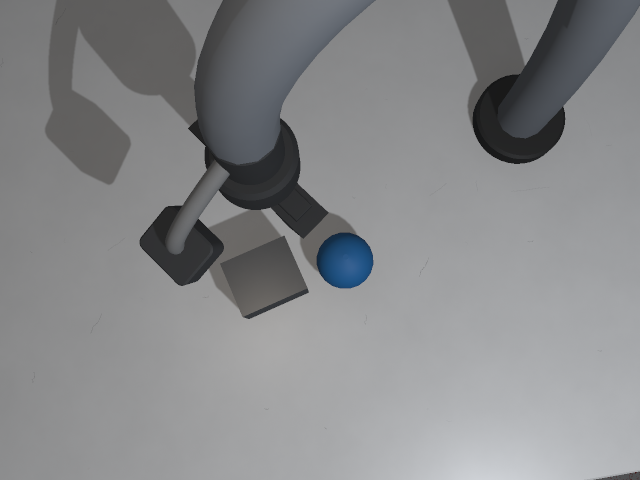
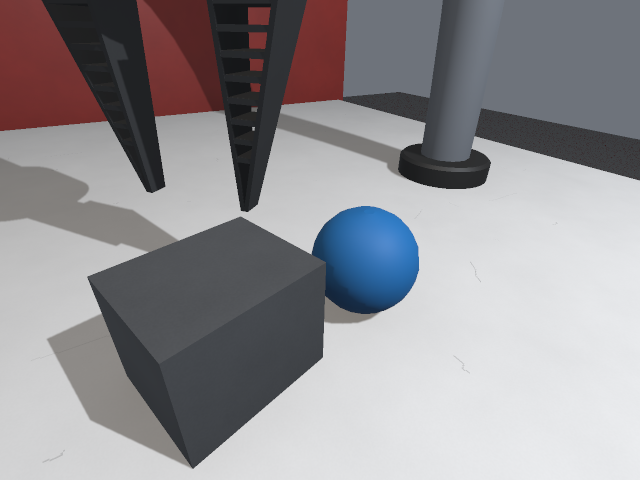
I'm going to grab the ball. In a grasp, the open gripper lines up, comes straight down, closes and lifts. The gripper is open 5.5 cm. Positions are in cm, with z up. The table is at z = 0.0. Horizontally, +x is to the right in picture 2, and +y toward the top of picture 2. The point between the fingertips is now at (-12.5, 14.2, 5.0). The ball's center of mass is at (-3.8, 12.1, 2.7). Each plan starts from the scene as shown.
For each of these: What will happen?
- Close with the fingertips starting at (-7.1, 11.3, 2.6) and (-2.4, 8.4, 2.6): It slips out as the fingers close.
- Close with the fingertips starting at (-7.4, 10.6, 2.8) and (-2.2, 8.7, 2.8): A finger hits the box on the way in.
